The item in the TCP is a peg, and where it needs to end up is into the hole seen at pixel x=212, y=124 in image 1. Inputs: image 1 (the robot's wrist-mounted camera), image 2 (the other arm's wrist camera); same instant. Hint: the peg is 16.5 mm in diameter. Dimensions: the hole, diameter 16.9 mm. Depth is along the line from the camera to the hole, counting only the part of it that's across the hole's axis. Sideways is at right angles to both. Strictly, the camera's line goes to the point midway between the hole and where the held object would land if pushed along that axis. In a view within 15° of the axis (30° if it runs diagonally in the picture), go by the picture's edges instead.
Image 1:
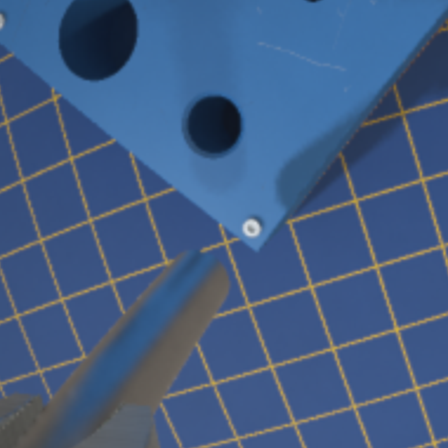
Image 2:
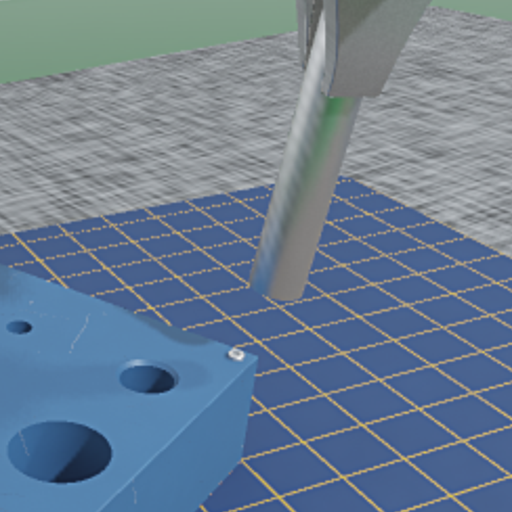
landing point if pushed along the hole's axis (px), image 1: (232, 250)
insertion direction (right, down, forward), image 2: [-0.08, 0.80, 0.59]
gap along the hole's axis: 28.8 mm
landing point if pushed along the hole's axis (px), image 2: (261, 368)
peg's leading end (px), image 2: (275, 287)
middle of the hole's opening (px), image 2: (147, 376)
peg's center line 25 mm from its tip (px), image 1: (162, 328)
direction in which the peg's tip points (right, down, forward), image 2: [-0.19, 0.80, 0.57]
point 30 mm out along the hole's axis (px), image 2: (156, 288)

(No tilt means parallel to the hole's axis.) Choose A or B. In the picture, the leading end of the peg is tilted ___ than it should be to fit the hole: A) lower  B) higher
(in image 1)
B
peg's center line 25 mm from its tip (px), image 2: (298, 209)
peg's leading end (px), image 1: (198, 280)
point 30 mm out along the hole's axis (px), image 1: (171, 133)

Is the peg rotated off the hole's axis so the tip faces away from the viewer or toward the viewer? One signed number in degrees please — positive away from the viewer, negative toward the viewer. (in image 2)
-1.8

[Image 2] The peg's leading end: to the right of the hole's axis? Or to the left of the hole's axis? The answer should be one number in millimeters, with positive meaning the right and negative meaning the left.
34.6

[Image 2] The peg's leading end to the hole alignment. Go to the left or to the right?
left
